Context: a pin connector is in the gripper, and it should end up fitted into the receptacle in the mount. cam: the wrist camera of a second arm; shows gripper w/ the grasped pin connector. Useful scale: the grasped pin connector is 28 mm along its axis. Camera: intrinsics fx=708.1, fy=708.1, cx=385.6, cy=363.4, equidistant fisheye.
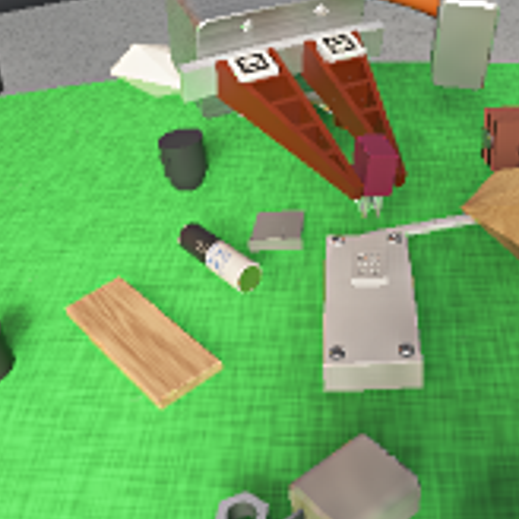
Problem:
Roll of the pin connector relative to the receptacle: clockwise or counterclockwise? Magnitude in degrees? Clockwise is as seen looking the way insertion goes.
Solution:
Hard to tell from this view: somewhere between 12.0 deg clockwise and 31.0 deg counterclockwise. I'd look again from closer, or from another side.
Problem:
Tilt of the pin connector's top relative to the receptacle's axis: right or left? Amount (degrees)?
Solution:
Right, 9.0 deg
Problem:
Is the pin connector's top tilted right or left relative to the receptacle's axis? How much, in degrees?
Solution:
Right, 9.0 deg
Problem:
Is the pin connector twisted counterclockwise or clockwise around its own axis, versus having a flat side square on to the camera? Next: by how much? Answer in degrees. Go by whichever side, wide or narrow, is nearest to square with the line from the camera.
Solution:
Unclear from this view: somewhere between 8.0 deg clockwise and 35.0 deg counterclockwise. I'd look again from closer, or from another side.
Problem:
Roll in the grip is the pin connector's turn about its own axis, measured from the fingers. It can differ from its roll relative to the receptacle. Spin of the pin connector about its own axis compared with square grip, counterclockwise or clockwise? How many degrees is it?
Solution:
Can't tell exactly from this view: probably between 40.0 deg clockwise and 2.0 deg counterclockwise. I'd look again from closer, or from another side.
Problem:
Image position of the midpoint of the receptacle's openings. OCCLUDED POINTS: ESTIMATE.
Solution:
(368, 263)
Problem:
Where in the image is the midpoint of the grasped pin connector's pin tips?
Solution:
(366, 208)
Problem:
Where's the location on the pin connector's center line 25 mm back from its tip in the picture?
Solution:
(375, 152)
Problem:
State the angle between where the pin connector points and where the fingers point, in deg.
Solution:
77.6 deg
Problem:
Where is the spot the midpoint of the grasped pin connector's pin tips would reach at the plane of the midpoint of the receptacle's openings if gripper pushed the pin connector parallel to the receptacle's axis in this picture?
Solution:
(368, 266)
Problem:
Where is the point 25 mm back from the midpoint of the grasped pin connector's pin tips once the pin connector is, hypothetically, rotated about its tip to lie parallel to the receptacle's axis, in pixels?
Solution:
(364, 151)
